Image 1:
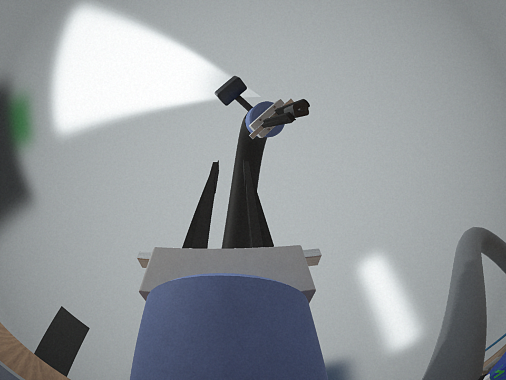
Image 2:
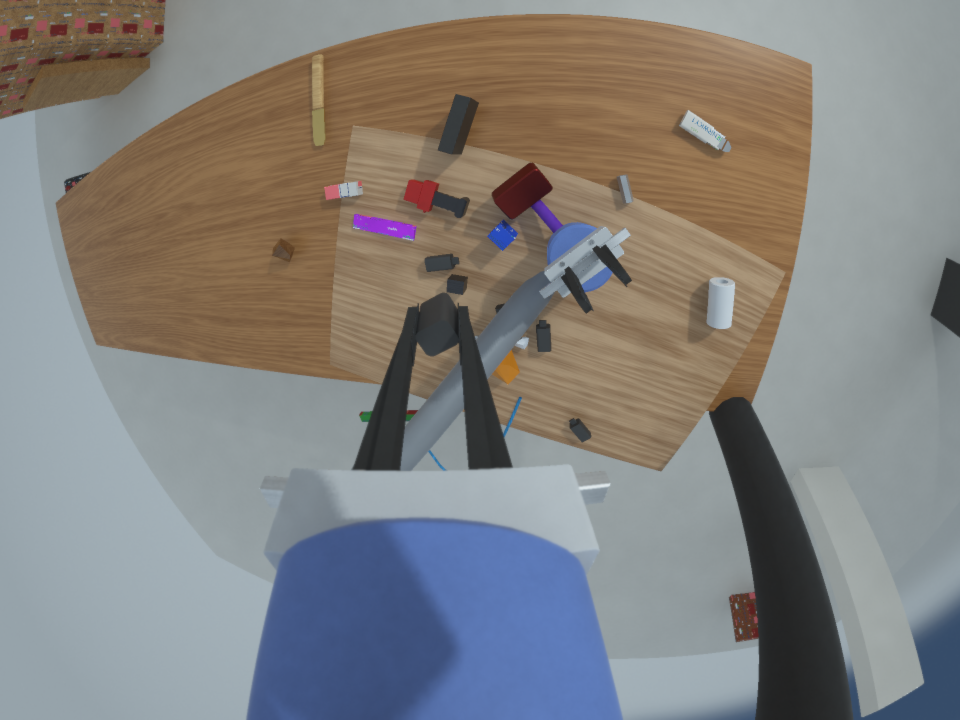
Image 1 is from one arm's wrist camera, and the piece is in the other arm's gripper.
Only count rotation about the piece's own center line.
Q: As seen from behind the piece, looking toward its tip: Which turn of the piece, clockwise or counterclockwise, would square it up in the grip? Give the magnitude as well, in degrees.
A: clockwise, 28.9°
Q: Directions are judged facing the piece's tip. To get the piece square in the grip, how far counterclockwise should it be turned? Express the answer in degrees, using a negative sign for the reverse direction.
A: 28.9
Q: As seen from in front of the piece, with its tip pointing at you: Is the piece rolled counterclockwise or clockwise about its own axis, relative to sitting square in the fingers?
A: clockwise
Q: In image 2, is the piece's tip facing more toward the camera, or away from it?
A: away
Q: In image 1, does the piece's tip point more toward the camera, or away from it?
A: toward
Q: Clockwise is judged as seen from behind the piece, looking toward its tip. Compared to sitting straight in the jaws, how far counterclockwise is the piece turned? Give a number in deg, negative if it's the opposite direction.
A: 28.9
